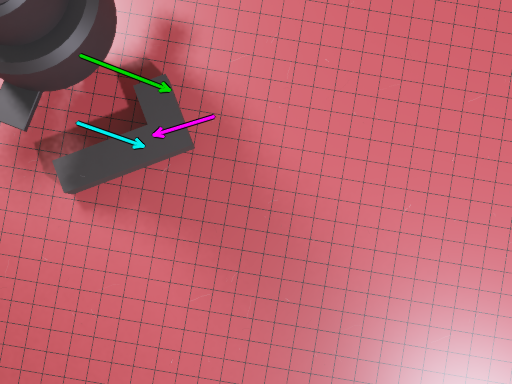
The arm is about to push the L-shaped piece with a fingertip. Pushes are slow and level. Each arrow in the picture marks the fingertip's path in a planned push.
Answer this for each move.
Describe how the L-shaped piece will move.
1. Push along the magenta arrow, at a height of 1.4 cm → It slides along with almost no turn.
